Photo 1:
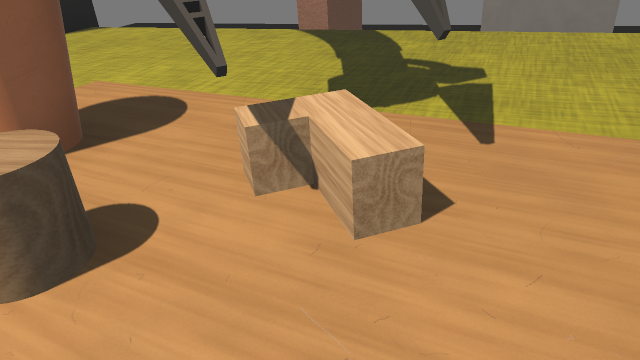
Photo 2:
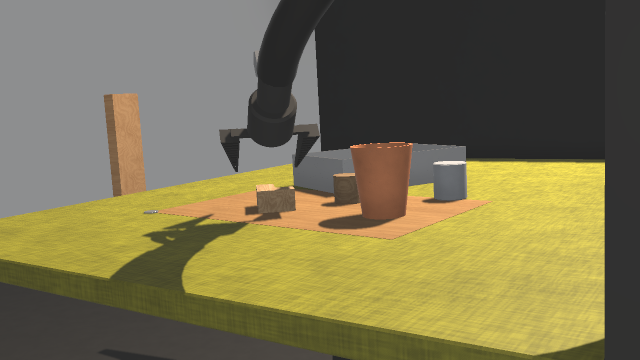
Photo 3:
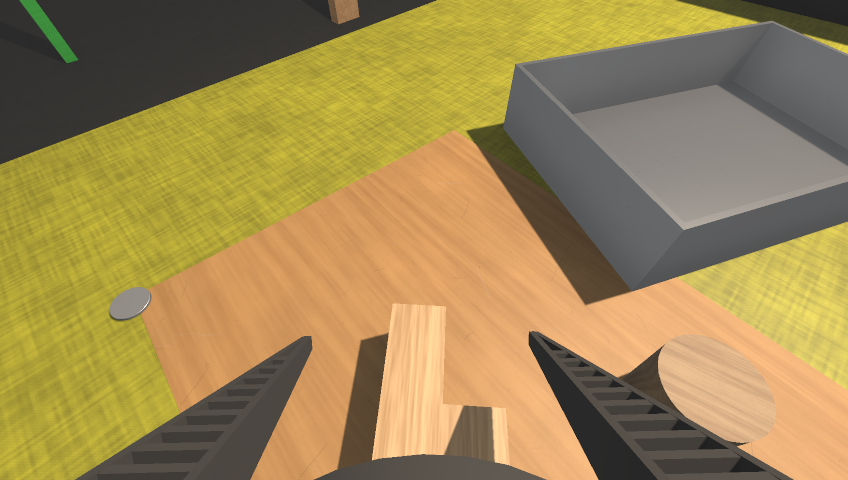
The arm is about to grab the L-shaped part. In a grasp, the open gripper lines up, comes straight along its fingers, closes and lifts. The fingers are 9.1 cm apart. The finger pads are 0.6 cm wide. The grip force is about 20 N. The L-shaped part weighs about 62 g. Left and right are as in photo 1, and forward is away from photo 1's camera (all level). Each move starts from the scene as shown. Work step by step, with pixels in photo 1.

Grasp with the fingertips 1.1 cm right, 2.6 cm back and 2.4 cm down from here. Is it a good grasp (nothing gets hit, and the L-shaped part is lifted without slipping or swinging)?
Open fingertips: (258, 161) and (482, 109)
Their height above the table: 4.0 cm
Way in: clear.
Between the pads: nothing. They close 0.5 cm to the side of it.
Answer: No

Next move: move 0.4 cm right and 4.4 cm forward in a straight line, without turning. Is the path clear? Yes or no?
Path of the gripper's tip: (343, 51) to (347, 30)
Height above the table: 6.4 cm to 6.4 cm
Nothing is in the way.
Answer: Yes

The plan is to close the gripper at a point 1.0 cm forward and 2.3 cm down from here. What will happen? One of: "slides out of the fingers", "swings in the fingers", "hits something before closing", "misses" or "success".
Open fingertips: (241, 122) and (433, 83)
Their height above the table: 4.0 cm
Way in: clear.
Between the pads: nothing. They close 0.5 cm to the side of it.
Answer: misses

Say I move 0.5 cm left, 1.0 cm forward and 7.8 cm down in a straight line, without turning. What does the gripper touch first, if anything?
Path of the gripper's tip: (343, 51) to (339, 210)
Height above the table: 6.4 cm to -1.4 cm
After 6.2 cm, a finger hits the table at (419, 163).
Answer: The table

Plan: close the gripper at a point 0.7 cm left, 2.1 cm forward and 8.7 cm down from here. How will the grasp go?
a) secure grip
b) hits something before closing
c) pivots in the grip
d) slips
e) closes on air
Open fingertips: (248, 240) and (409, 193)
Their height above the table: -2.4 cm
Way in: a finger hits the table at (379, 133).
Answer: b

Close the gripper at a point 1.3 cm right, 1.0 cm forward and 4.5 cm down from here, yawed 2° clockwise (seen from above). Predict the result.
Open fingertips: (277, 167) and (459, 127)
Their height above the table: 1.9 cm
Way in: a finger hits the L-shaped part at (259, 117).
Answer: A finger hits the L-shaped part on the way in.
